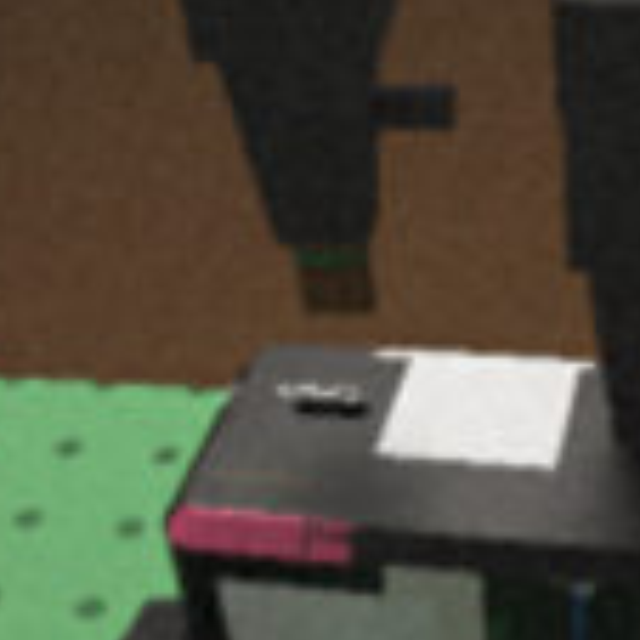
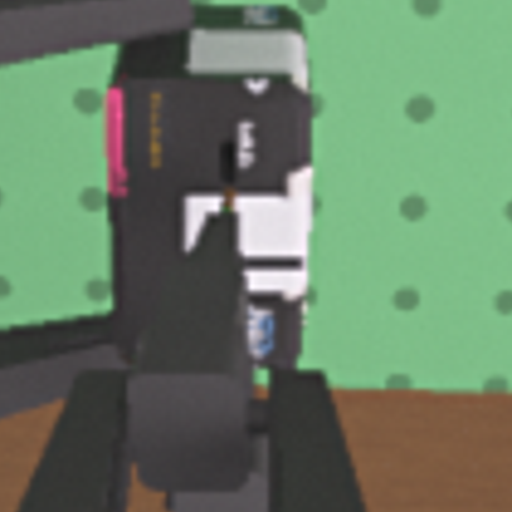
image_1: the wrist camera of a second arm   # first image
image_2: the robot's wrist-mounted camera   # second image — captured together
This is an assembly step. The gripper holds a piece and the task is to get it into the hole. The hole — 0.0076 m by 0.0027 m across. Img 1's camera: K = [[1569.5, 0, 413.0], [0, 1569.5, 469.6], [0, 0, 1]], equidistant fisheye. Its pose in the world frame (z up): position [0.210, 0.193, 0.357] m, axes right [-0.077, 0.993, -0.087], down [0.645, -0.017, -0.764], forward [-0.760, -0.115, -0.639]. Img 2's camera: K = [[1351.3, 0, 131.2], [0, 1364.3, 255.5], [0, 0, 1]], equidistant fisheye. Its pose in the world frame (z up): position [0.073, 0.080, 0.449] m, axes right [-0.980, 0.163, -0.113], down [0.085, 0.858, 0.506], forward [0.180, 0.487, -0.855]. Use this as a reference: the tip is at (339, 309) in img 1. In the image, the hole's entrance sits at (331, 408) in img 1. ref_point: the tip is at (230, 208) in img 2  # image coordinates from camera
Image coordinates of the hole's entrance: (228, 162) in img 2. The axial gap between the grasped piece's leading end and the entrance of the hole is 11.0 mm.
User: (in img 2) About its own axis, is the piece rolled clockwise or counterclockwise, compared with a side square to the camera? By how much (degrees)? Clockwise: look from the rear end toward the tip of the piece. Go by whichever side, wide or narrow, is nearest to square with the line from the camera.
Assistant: Can't tell exactly from this view: somewhere between 5.0 degrees counterclockwise and 33.0 degrees counterclockwise. A closer look or another angle would help.
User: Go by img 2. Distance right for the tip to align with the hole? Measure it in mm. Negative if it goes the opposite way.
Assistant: 0
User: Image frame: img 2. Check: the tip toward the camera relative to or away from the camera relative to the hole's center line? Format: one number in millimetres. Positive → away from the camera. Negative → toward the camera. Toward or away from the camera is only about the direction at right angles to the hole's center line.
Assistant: 2
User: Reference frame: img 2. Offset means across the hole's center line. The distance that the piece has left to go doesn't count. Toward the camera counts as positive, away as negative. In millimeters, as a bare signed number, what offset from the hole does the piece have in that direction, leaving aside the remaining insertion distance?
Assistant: -2
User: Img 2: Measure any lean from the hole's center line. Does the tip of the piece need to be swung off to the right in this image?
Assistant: No.
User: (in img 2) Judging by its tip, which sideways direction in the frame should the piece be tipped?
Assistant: Left
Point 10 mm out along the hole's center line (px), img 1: (319, 320)
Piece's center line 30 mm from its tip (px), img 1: (293, 11)
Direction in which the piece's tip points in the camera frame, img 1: [0.10, 0.74, 0.67]
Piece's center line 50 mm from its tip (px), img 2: (191, 421)
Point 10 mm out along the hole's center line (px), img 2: (227, 193)
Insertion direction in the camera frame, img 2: [0.08, -0.51, 0.86]
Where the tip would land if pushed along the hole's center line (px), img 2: (231, 173)
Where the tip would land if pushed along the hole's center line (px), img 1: (351, 407)
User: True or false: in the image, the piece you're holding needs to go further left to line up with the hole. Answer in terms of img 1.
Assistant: True
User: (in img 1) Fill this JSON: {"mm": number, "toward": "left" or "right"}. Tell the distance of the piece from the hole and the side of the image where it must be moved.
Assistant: {"mm": 2, "toward": "left"}
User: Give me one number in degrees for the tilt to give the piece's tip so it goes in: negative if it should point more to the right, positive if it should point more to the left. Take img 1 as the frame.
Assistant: +1.5°
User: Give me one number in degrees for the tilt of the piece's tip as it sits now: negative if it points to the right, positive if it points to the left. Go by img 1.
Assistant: -1.5°
